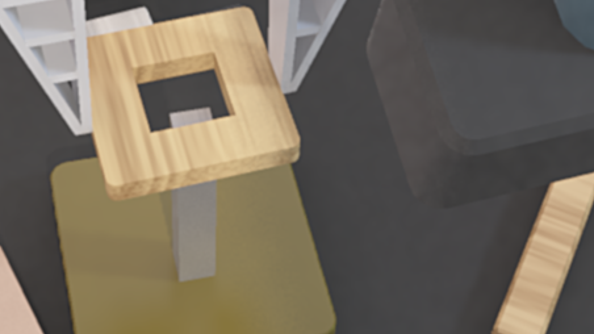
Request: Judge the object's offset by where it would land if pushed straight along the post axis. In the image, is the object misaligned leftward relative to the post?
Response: Yes
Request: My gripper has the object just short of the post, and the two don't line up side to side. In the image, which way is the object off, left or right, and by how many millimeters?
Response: Left, 2.1 mm
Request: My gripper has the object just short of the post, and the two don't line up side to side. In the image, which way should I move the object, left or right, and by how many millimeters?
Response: Right, 2.1 mm
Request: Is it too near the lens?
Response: No
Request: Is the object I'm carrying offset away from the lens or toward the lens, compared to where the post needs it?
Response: It's offset away from the lens.
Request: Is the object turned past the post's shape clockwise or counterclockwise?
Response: counterclockwise
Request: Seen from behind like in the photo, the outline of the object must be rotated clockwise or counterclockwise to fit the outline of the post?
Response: clockwise
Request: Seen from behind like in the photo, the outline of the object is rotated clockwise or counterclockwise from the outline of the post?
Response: counterclockwise
